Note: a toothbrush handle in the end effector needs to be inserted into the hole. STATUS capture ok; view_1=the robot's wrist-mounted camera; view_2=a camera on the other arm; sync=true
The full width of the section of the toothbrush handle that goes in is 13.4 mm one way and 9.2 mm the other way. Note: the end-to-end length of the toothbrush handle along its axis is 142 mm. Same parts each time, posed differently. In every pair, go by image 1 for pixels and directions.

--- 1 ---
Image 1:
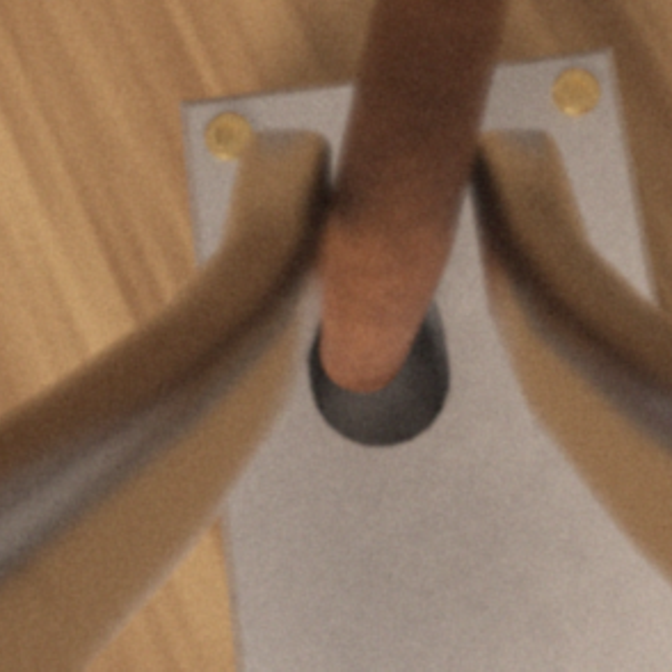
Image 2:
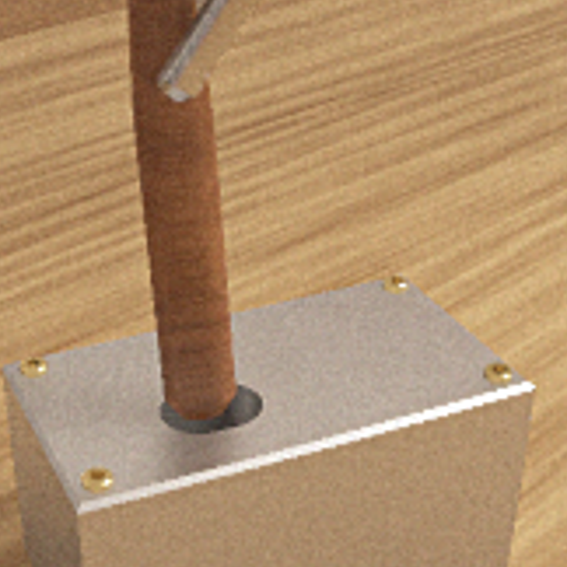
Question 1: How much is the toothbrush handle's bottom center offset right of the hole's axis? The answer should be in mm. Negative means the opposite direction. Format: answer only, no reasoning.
-1.4
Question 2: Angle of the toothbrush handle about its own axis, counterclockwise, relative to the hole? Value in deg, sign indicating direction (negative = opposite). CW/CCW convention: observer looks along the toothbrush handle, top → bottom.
-18
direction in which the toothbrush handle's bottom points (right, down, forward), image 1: [-0.04, 0.30, 0.95]

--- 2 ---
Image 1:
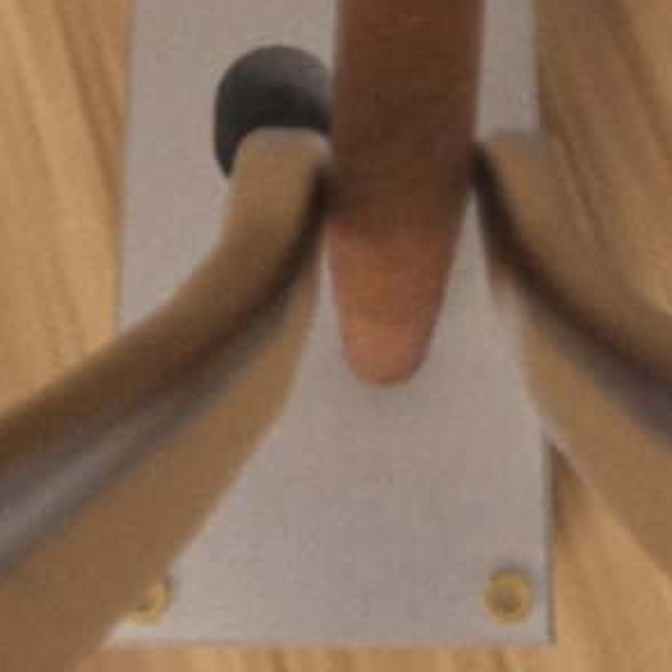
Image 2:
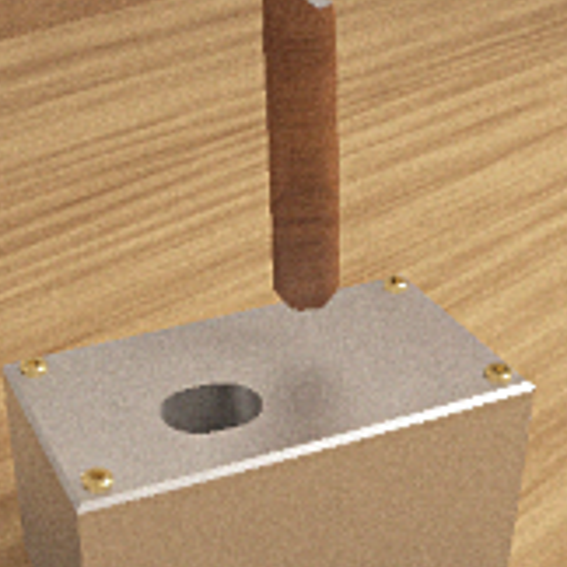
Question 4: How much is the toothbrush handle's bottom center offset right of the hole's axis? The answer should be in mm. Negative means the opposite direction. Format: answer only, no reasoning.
13.8
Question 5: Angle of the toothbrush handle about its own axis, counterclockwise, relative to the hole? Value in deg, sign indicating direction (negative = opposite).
-19
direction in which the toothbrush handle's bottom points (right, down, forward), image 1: [0.00, 0.30, 0.95]

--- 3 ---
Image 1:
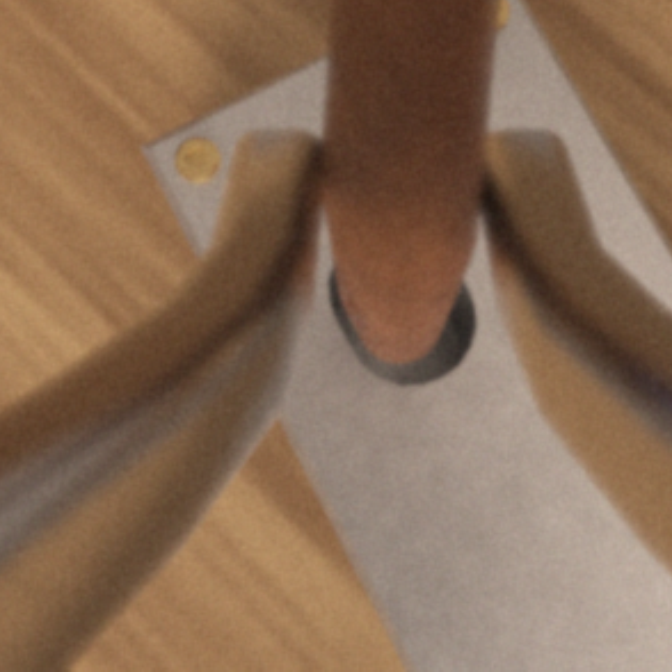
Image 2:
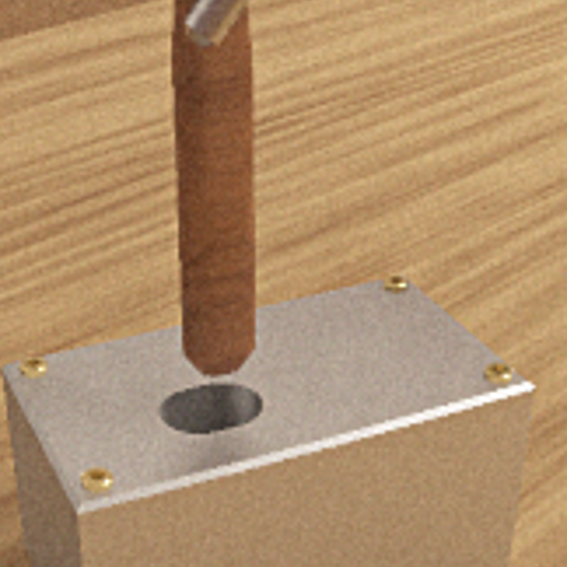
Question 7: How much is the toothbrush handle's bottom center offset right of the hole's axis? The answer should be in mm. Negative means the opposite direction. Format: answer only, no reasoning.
-1.6
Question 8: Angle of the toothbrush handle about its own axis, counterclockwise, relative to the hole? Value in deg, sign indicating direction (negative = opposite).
0
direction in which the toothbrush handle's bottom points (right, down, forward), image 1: [0.00, 0.26, 0.97]

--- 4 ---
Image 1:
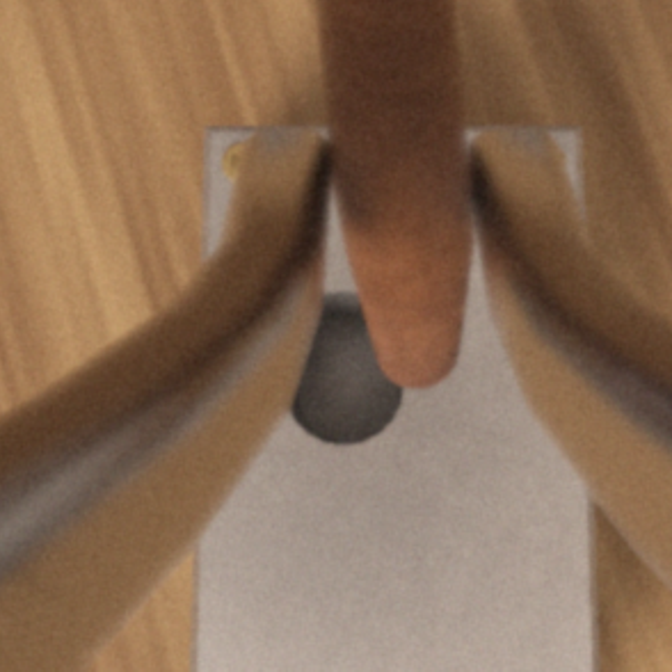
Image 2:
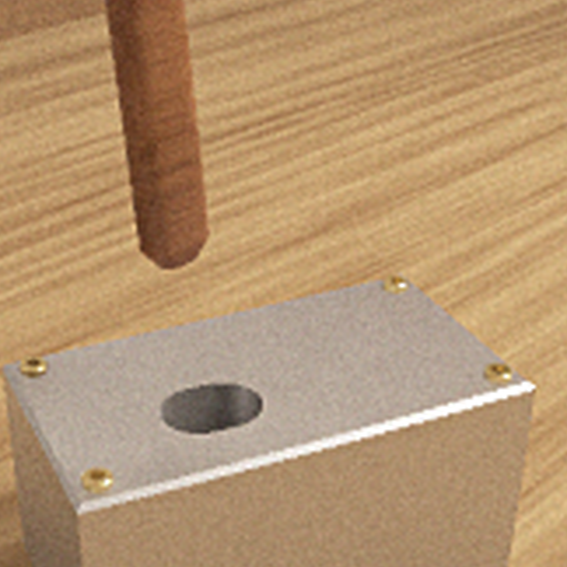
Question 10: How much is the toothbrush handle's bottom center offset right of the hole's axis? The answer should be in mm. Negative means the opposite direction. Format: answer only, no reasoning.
8.4
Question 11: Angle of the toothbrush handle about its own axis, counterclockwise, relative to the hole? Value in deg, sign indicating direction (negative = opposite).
11
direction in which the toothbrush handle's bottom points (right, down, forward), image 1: [0.04, 0.30, 0.95]

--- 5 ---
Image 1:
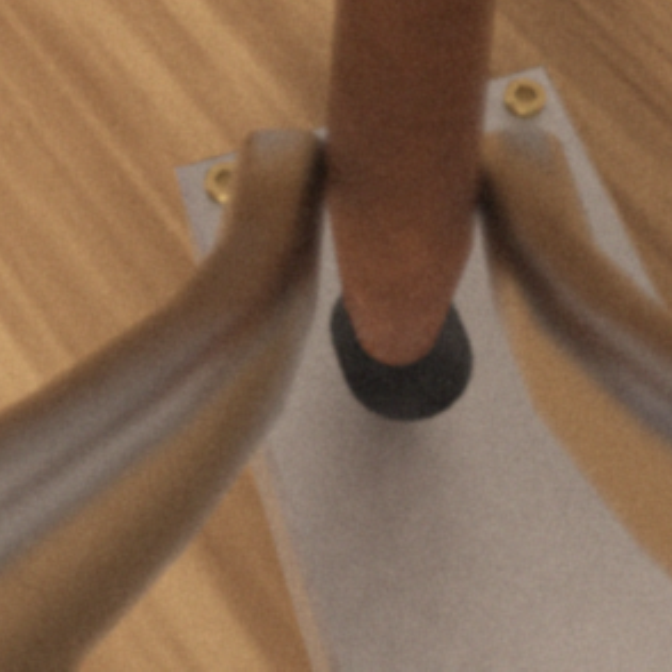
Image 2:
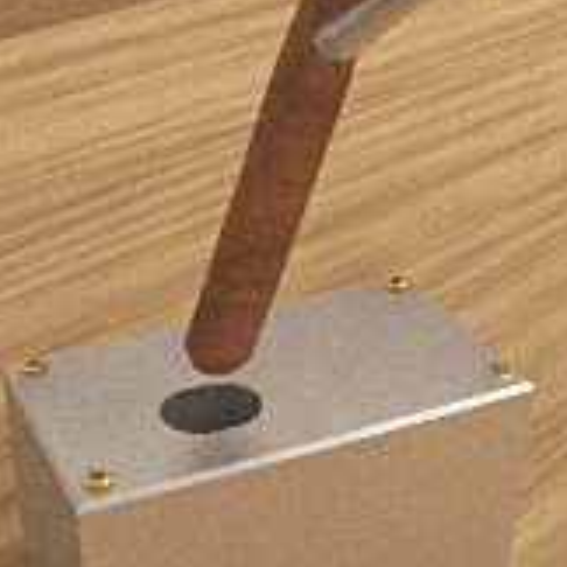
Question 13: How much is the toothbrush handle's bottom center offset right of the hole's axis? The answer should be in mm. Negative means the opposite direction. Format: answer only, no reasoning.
-1.5
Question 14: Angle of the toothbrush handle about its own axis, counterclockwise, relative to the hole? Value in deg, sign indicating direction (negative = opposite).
3
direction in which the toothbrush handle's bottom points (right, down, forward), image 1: [0.00, 0.26, 0.97]

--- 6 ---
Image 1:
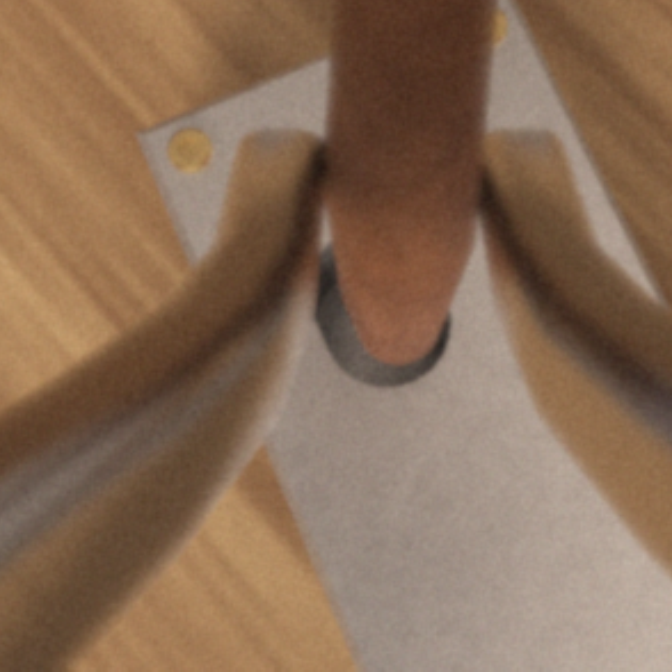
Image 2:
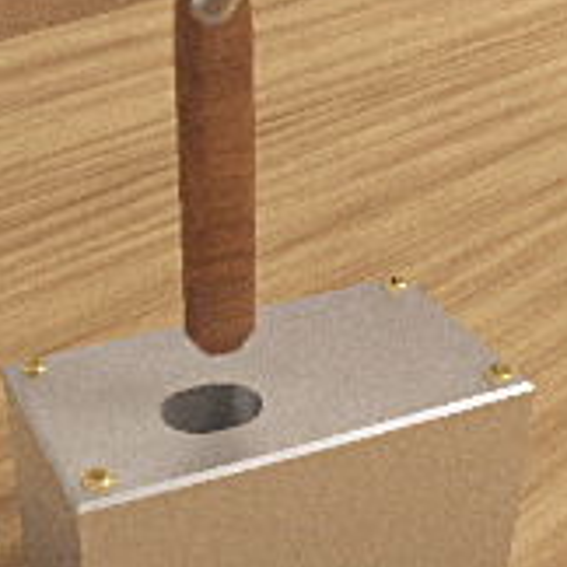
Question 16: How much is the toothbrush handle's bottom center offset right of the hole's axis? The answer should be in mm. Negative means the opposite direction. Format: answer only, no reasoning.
1.0
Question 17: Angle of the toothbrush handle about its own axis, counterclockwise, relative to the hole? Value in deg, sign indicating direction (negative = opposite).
0
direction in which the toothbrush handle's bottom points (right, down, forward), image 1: [0.00, 0.26, 0.97]
